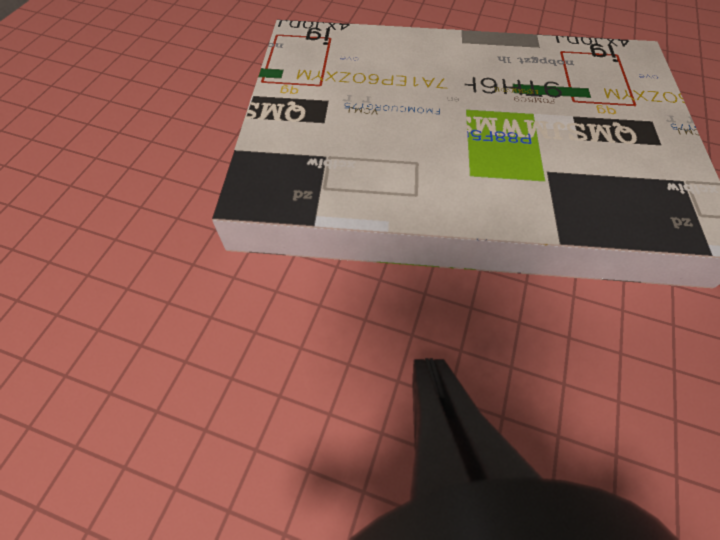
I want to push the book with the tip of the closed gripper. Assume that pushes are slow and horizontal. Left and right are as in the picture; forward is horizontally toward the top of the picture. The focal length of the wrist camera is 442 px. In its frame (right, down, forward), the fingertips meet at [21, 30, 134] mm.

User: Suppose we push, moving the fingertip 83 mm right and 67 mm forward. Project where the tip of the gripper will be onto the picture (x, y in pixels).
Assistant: [630, 201]

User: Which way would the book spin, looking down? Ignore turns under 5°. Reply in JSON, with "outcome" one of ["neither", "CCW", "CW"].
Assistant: {"outcome": "CCW"}
